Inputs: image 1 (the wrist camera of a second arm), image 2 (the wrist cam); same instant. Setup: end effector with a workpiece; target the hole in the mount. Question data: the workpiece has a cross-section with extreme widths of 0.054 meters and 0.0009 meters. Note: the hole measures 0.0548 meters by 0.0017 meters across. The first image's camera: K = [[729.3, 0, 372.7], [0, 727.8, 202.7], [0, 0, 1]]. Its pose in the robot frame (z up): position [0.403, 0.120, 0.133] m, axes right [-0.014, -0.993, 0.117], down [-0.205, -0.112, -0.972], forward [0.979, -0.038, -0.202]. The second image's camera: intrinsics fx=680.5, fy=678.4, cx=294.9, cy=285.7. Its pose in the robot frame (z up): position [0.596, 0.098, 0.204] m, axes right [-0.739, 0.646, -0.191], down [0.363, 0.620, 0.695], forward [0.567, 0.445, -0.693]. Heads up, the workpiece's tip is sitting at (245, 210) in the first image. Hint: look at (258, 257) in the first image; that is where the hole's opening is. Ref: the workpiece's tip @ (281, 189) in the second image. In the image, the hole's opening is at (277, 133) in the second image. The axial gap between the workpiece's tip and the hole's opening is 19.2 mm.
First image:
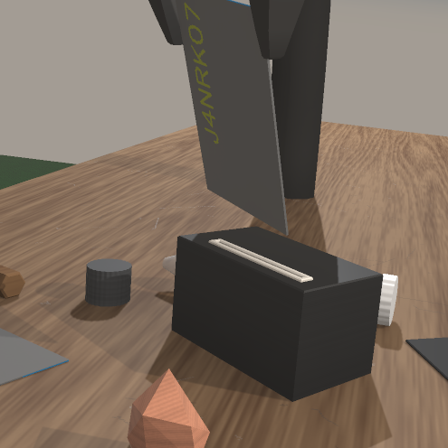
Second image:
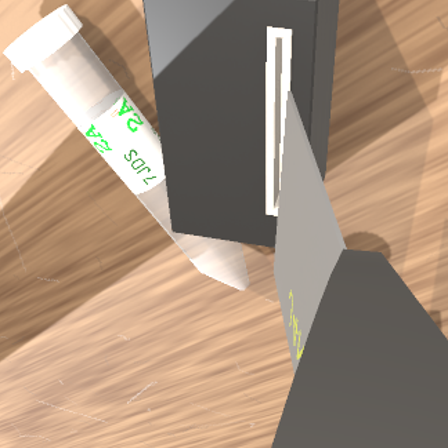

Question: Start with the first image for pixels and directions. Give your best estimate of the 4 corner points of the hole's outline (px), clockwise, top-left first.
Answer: (217, 241), (220, 240), (303, 275), (300, 276)
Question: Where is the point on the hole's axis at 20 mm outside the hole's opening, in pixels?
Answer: (262, 210)
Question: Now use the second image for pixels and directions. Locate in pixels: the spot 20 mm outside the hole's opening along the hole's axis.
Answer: (260, 175)
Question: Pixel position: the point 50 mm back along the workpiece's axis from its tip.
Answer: (313, 316)
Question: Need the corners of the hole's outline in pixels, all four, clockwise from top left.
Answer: (275, 41), (281, 41), (278, 209), (273, 208)
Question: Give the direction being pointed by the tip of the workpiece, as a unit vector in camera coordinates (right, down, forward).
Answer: [-0.15, -0.63, 0.76]
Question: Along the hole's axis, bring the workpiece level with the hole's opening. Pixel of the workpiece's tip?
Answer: (295, 148)
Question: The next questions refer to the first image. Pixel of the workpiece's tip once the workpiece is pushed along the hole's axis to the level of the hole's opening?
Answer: (241, 256)
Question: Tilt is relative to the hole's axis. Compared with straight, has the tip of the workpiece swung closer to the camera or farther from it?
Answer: farther
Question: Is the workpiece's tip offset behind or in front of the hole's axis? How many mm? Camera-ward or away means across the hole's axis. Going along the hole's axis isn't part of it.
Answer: 0 mm
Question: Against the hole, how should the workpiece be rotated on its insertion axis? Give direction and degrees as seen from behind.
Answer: Anticlockwise 3°
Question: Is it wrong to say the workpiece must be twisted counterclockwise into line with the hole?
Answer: No
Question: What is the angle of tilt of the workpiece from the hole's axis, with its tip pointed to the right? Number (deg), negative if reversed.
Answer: +11
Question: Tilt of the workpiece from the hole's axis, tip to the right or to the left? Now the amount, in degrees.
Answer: right, 11°
